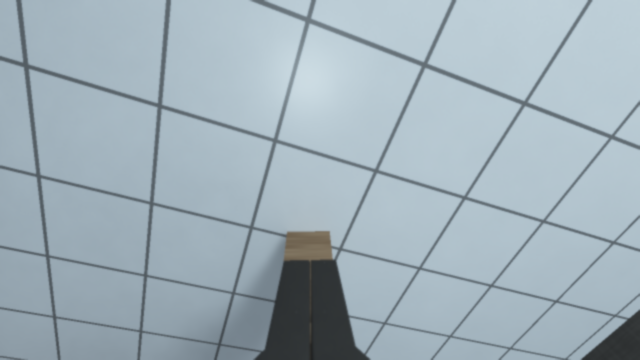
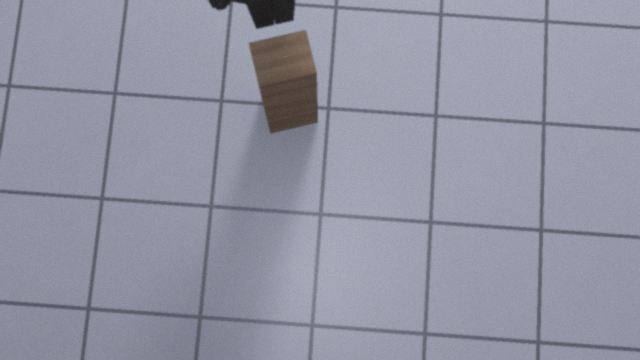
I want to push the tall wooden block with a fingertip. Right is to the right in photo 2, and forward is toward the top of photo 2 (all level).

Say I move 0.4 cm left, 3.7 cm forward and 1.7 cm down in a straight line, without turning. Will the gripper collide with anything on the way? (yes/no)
no
